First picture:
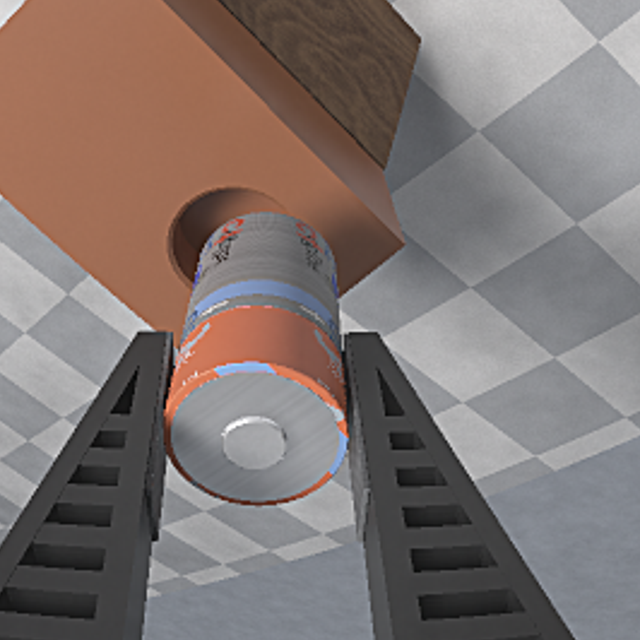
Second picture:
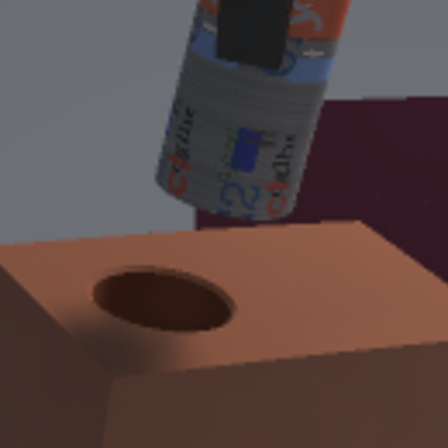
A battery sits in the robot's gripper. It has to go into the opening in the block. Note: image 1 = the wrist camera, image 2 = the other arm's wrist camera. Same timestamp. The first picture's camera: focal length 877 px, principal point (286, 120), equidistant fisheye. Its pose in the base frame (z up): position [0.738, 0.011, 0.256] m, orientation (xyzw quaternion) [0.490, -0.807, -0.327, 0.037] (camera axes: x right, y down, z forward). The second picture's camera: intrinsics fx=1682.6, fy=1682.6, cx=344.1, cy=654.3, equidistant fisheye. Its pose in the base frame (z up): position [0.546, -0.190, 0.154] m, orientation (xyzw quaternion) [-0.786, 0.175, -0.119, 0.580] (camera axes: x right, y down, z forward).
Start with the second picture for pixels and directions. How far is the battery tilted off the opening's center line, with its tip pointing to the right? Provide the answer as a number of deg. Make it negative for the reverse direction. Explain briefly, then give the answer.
Tip at (223, 193)
20 mm back along its center line: (249, 92)
If it were straight, that would be at (245, 92)
The difference has a component of 4.8 px to the right
At about 5.59 px/mm, that's 4.8 / 5.59 = 0.9 mm
Its tail end leans asin(0.9 / 20) = 3° that way, so its tip points to the left
=> -3

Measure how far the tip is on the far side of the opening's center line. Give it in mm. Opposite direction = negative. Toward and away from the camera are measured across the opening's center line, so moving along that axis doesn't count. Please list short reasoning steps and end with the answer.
The second picture: tip at (223, 193), opening at (162, 297)
The first picture: tip at (267, 274), opening at (234, 247)
Let g be the gap along the axis, d the offset away from the second picture's camera, and s the offset to the right in the second picture
s ≈ 7.6 mm
In the second picture it looks 21.0 mm out along the axis: 0.91 g + 0.41 d - 0.01 s = 21.0
In the first picture it looks 6.5 mm across the axis (right is positive): -0.98 d - 0.22 s = 6.5
Solving: g = 26.9 mm, d = -8.3 mm
=> -8.3
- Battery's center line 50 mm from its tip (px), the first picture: (254, 440)
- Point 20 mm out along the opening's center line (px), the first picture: (231, 294)
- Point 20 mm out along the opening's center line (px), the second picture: (180, 203)
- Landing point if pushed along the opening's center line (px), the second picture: (197, 322)
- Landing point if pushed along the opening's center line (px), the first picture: (266, 211)

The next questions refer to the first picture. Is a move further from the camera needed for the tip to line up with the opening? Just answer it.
Yes

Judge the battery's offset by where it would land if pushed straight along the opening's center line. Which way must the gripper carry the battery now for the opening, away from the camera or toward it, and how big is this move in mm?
Away from the camera, 9.0 mm.

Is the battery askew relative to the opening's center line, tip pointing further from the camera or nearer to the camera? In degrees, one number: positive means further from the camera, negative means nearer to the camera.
2

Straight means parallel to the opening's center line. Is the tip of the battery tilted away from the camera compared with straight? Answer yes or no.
yes
